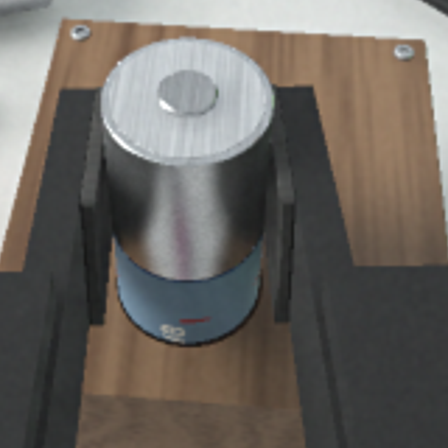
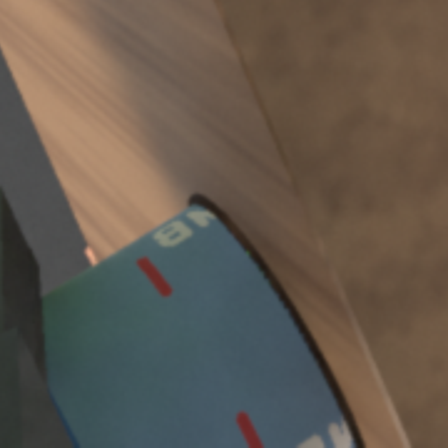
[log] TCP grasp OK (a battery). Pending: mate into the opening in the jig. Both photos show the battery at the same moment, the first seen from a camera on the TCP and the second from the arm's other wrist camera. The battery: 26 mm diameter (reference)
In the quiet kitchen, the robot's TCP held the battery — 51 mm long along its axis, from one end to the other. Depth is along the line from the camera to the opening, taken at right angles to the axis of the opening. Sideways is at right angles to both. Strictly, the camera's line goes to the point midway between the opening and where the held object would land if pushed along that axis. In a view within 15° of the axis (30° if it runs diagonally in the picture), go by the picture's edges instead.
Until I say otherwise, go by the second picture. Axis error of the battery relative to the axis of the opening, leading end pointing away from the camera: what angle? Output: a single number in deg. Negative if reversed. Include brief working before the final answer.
If it were straight, the battery would be seen about 78° from end-on
It's seen about 79° from end-on
Its rear end leans 79 - 78 = 1° farther from the camera, so its leading end points closer to the camera
=> -1
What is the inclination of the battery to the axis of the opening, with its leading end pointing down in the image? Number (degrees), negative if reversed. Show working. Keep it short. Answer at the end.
Leading end at (275, 347)
10 mm back along its center line: (176, 411)
If it were straight, that would be at (176, 412)
The difference has a component of 0.7 px up in the image
At about 13.41 px/mm, that's 0.7 / 13.41 = 0.1 mm
Its rear end leans asin(0.1 / 10) = 1° that way, so its leading end points down in the image
=> 1
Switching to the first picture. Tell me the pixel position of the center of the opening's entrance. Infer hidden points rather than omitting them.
(189, 280)
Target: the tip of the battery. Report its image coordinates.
(188, 279)
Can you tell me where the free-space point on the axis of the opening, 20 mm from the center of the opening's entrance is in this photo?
(189, 216)
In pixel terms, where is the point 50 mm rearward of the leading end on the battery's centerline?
(187, 96)
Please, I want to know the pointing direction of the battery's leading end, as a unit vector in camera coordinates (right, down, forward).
[-0.01, 0.71, 0.71]
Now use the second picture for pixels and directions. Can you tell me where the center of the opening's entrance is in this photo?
(276, 343)
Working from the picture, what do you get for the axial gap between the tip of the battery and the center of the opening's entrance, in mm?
0.2 mm
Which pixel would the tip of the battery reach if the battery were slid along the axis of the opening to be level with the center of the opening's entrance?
(277, 345)
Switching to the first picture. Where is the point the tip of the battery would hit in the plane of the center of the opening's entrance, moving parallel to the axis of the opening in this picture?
(188, 280)
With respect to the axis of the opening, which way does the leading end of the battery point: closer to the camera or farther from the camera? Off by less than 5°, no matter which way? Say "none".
none
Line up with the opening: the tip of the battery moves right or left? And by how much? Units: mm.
right, 0.2 mm
